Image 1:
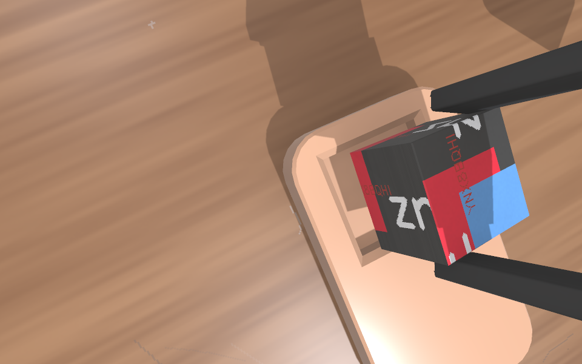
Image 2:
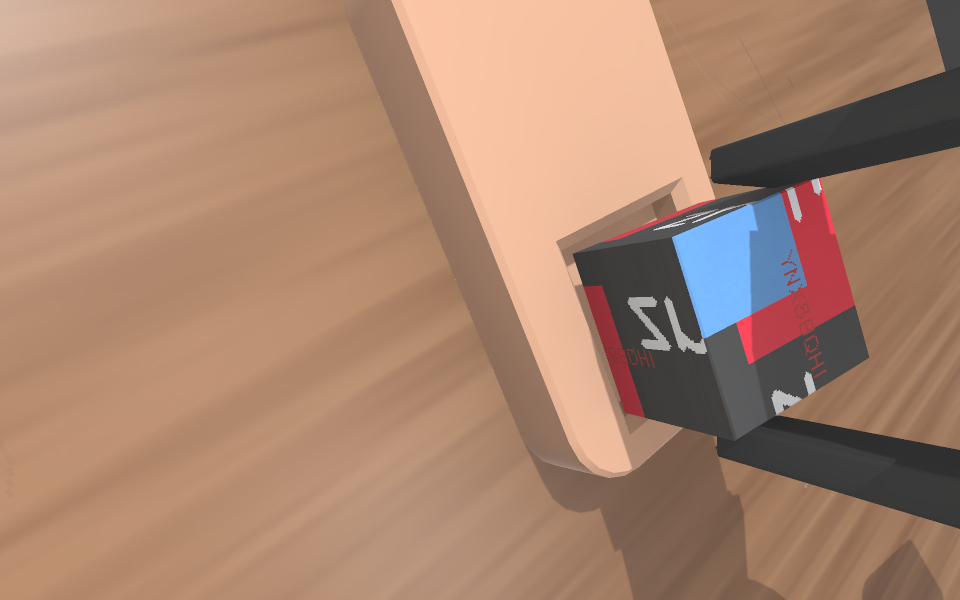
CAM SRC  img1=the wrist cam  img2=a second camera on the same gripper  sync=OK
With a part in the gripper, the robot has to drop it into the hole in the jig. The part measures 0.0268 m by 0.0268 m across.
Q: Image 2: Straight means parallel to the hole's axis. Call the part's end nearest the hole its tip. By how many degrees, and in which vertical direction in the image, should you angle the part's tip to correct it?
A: 3° down

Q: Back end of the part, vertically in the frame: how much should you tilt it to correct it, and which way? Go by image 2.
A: 3°, up

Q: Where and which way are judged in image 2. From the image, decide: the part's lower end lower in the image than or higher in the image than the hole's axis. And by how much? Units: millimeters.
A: Lower, 1 mm

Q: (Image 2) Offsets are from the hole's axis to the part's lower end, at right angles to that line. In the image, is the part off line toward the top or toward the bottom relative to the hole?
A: Toward the bottom

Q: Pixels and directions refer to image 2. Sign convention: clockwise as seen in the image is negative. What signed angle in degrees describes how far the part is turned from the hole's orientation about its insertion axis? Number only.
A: -4

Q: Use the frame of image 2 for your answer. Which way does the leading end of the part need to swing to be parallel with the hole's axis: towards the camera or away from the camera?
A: Towards

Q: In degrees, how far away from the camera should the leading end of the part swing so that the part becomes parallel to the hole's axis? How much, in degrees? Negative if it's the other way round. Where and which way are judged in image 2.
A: -11

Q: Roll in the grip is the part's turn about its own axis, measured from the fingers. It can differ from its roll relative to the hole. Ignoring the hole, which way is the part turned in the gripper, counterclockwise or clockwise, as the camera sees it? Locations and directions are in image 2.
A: It's turned counterclockwise in the gripper.

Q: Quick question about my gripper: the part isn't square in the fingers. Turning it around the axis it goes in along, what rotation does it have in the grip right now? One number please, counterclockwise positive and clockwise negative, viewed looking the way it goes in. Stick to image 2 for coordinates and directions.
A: 20°

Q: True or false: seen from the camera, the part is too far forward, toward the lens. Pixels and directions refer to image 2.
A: True
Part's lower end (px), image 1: (403, 183)
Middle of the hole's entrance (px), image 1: (391, 187)
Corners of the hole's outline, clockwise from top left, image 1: (325, 159), (417, 118), (452, 212), (365, 257)
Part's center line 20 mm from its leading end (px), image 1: (464, 182)
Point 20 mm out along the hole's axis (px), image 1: (434, 192)
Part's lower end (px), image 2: (662, 304)
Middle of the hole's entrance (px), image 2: (657, 298)
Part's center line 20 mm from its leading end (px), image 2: (761, 302)
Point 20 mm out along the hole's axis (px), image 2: (768, 287)
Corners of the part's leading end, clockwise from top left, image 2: (571, 253), (698, 203), (741, 348), (623, 412)
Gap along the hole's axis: 3 mm
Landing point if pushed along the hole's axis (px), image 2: (649, 305)
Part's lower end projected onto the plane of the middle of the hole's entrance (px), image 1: (398, 182)
